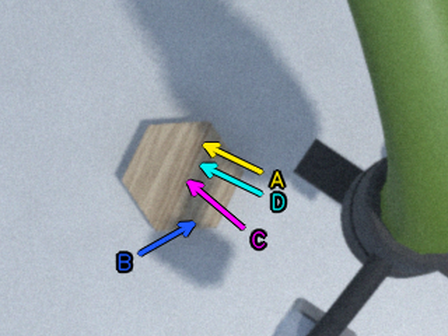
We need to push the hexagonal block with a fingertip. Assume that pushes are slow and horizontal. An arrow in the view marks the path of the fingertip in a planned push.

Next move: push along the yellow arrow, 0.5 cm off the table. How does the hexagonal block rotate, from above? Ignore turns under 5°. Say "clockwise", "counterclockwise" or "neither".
counterclockwise
